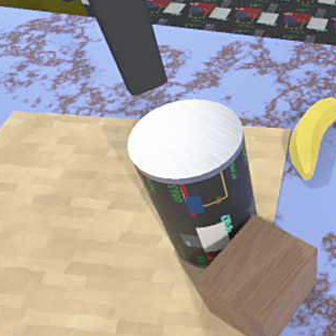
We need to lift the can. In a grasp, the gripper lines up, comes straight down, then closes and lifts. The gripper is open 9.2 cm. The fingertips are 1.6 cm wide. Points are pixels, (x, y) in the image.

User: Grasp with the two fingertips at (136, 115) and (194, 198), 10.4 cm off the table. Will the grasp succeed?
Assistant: Yes
